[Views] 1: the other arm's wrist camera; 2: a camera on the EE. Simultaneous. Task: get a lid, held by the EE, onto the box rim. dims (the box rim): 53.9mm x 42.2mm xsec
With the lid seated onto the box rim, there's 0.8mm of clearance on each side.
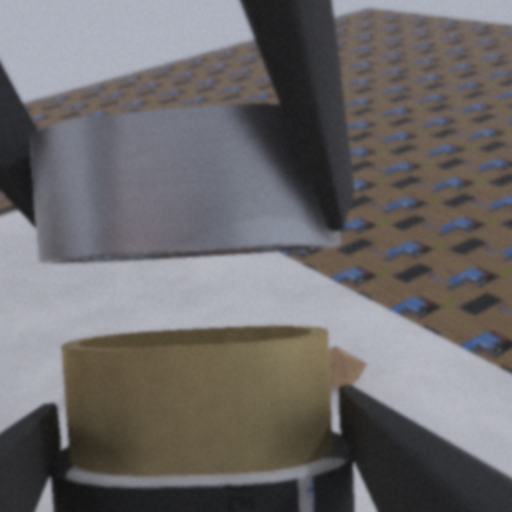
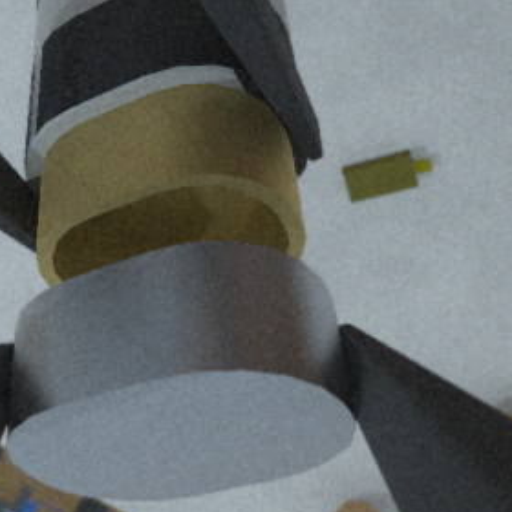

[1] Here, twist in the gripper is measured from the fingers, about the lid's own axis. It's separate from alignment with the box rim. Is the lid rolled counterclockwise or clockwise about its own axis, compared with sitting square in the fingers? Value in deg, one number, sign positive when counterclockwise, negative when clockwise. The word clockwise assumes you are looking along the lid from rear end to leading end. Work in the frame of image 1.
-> 24
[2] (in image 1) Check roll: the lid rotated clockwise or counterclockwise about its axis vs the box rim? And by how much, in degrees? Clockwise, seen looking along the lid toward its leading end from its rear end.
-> 0 degrees
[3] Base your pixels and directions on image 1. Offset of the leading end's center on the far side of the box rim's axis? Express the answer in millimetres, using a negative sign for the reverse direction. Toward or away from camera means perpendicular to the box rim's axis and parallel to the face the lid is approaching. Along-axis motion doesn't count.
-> 0
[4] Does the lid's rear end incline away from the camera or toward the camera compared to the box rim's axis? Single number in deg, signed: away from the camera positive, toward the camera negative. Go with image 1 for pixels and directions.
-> 0
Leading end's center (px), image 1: (189, 254)
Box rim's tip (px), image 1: (194, 336)
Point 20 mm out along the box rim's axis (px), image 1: (188, 238)
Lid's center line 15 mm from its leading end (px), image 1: (185, 180)
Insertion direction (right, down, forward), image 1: [0.06, 0.99, 0.09]
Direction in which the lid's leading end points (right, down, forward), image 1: [0.06, 0.99, 0.09]
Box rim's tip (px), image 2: (169, 256)
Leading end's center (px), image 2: (172, 327)
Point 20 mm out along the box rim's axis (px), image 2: (173, 343)
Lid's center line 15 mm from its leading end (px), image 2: (176, 399)
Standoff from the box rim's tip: 17 mm
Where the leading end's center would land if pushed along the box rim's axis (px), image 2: (169, 256)
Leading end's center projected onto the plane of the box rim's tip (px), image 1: (194, 336)
